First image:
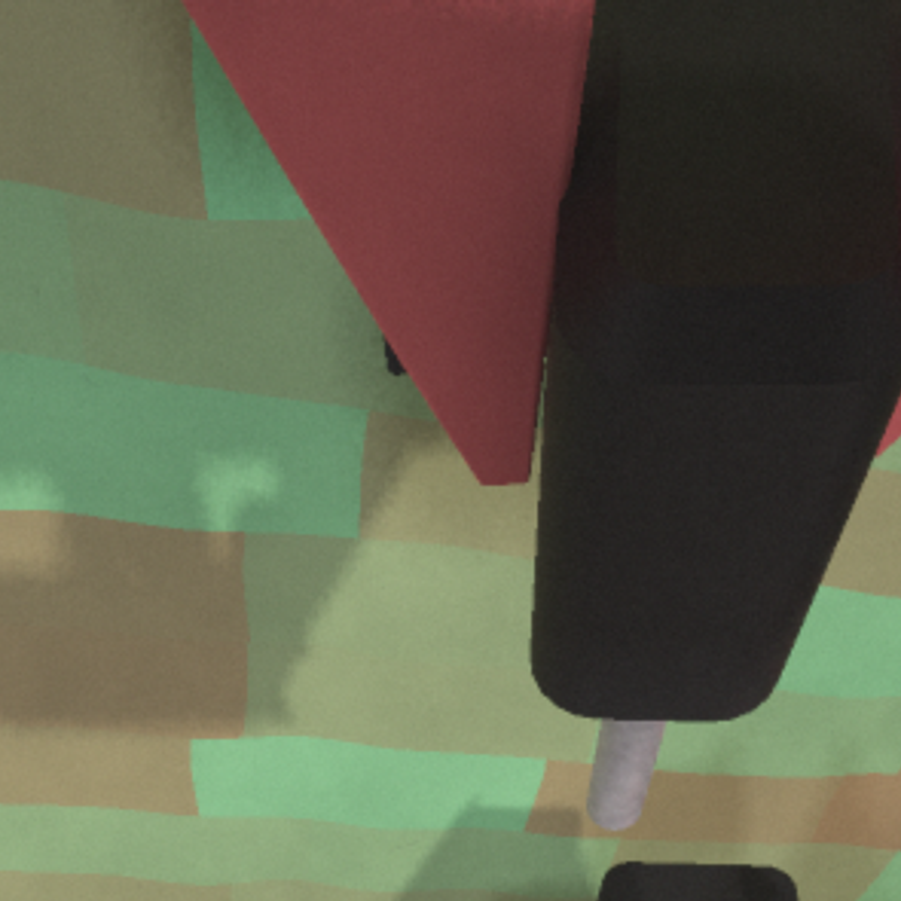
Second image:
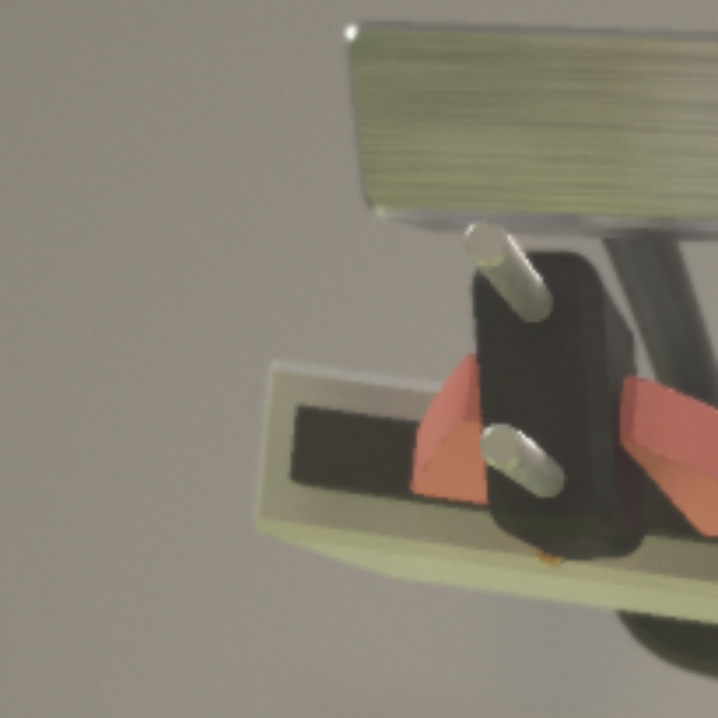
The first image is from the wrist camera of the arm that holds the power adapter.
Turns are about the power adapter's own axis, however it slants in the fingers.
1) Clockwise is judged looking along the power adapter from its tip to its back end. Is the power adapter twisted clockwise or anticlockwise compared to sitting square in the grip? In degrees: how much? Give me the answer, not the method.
10 degrees anticlockwise
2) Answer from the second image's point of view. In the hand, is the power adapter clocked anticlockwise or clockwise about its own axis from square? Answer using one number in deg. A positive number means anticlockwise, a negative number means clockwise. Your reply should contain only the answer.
10
